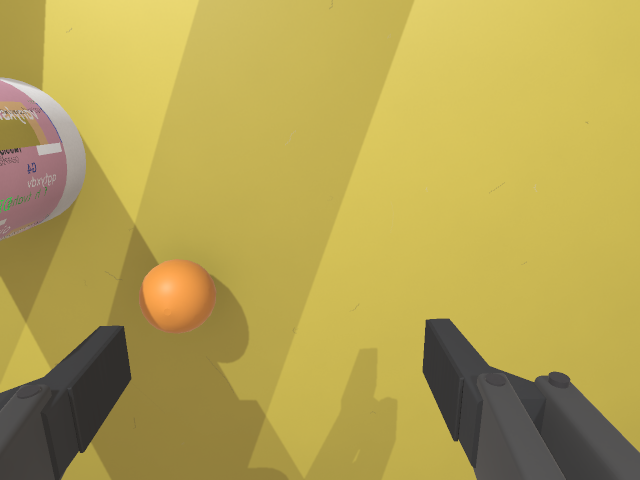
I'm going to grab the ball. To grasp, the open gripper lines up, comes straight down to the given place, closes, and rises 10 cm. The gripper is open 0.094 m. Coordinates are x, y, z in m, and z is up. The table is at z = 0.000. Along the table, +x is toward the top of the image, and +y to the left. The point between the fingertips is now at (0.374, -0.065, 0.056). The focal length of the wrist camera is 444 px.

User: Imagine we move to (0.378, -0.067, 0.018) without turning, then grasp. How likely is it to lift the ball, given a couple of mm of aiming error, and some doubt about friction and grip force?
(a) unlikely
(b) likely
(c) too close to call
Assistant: a

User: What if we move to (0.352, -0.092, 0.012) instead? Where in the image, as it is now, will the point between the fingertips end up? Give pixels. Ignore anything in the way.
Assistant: (348, 341)

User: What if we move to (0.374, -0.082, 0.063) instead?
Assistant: (330, 360)

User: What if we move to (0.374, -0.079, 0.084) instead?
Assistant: (322, 404)
